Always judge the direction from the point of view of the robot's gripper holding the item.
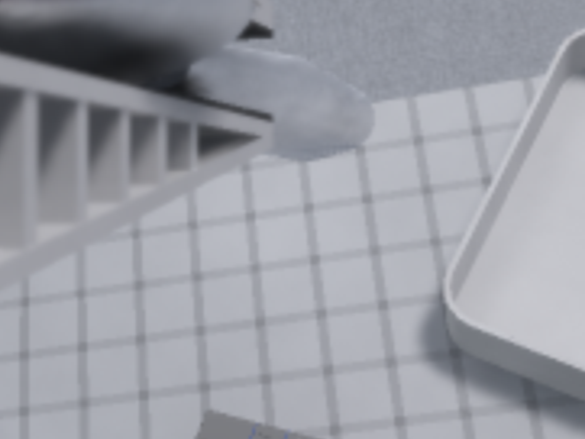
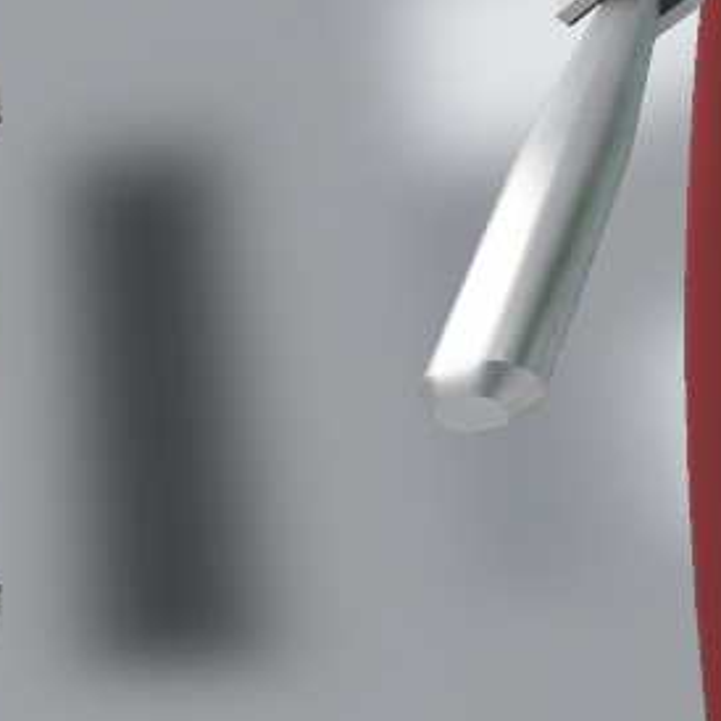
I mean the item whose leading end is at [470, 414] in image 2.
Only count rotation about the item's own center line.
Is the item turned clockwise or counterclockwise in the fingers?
Counterclockwise
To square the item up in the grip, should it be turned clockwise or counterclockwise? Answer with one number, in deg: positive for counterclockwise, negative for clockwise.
-15
